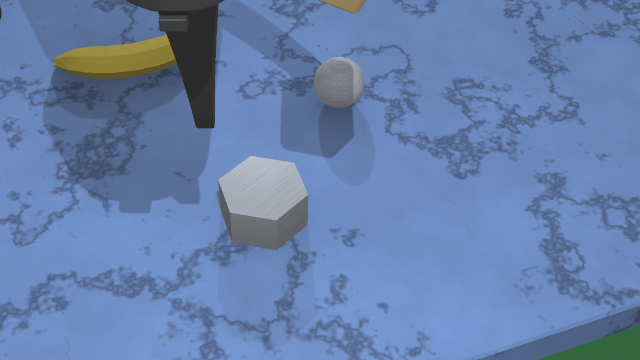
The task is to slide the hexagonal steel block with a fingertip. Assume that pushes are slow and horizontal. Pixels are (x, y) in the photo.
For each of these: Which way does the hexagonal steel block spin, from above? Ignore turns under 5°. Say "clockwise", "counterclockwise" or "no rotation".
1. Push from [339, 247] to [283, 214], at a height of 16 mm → no rotation
